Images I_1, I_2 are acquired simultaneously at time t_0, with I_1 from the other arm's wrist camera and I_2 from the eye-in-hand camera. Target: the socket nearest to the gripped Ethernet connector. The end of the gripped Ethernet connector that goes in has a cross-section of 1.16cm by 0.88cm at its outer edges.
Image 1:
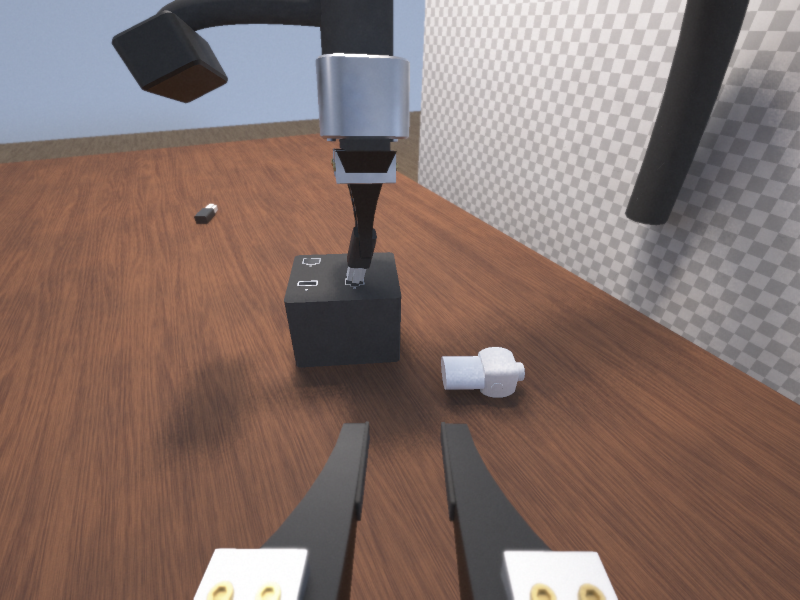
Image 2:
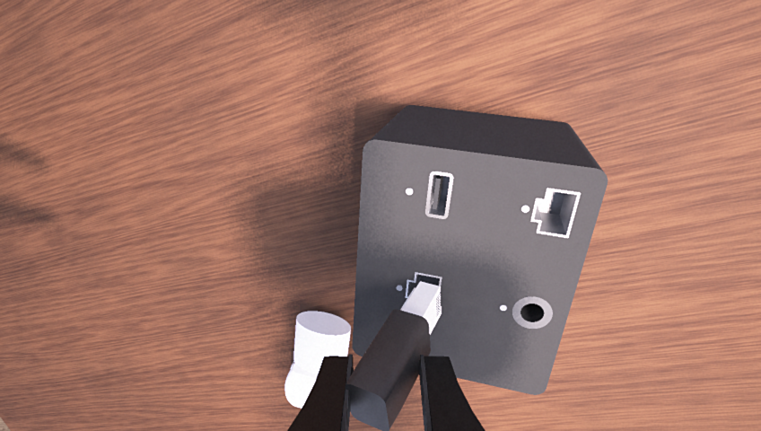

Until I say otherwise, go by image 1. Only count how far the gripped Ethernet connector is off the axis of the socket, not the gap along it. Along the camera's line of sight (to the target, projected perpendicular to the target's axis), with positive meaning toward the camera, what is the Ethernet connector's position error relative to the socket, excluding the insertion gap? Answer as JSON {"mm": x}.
{"mm": -1.9}

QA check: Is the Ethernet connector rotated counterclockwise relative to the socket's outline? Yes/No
Yes

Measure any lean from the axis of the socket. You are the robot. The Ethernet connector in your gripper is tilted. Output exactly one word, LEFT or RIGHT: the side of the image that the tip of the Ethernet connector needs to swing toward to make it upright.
RIGHT

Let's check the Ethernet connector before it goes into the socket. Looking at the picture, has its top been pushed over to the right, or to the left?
Right

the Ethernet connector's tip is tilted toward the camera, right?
no
